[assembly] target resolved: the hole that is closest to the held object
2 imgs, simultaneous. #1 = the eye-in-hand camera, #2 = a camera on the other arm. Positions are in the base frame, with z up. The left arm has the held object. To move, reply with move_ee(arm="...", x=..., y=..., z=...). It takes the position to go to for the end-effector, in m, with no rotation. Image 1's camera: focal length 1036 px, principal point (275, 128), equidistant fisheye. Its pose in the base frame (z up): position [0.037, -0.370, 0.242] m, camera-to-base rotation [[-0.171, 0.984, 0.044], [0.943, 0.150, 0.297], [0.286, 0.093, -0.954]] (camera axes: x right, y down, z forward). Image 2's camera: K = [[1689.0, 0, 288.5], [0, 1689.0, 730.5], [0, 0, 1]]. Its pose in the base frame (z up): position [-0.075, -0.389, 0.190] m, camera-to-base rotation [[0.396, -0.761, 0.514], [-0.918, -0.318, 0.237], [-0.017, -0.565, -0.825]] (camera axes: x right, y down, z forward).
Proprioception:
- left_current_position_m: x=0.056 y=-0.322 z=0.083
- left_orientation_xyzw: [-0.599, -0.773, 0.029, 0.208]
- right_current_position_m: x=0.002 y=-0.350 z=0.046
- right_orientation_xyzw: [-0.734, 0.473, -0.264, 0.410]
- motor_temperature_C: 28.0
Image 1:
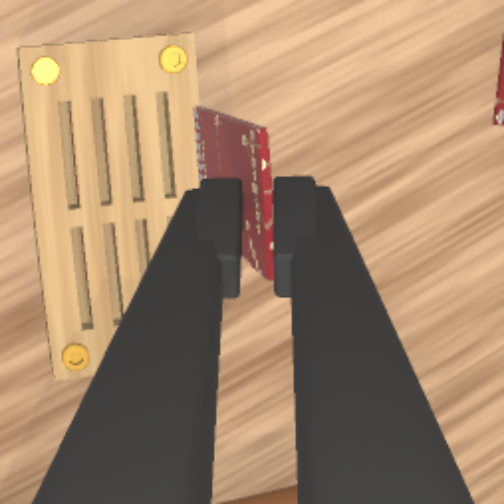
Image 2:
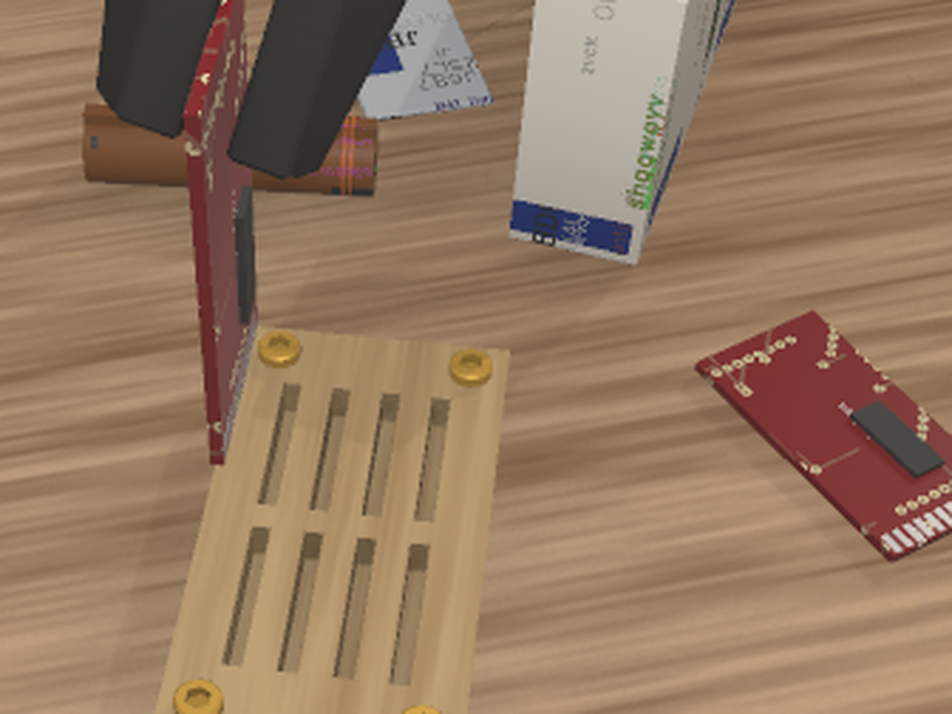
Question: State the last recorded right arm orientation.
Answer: [-0.734, 0.473, -0.264, 0.410]
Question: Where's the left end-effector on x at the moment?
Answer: 0.056
